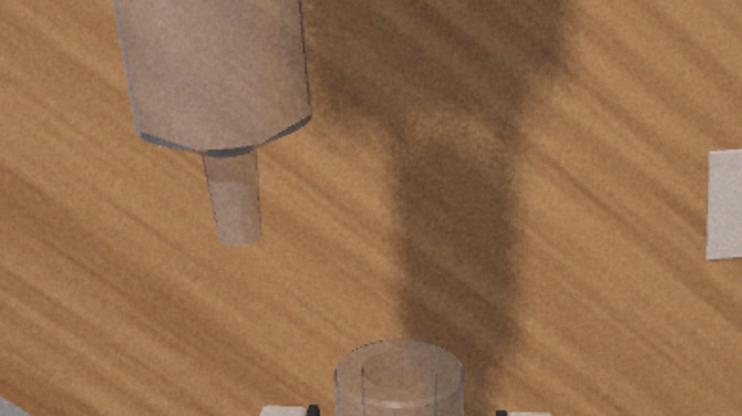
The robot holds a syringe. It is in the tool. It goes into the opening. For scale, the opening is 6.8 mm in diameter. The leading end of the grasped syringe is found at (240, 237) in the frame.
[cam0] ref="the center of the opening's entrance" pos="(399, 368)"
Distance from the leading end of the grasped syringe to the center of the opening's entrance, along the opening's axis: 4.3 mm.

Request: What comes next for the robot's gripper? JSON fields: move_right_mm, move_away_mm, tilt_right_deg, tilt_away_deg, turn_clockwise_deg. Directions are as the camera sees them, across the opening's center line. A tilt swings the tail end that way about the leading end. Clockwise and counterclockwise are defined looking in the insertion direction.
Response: {"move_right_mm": 14.6, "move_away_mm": -21.2, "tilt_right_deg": 2, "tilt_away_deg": 0, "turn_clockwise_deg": 0}
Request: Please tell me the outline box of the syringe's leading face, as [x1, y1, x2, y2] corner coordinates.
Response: [219, 228, 261, 246]
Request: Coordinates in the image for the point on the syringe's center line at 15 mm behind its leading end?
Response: (221, 96)
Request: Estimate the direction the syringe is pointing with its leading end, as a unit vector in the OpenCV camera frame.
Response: [0.04, 0.87, 0.50]
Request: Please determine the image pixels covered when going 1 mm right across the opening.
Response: 10.9
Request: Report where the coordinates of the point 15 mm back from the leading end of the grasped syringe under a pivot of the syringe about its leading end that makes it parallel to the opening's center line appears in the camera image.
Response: (227, 96)
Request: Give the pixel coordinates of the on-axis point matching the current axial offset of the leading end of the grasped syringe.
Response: (398, 327)
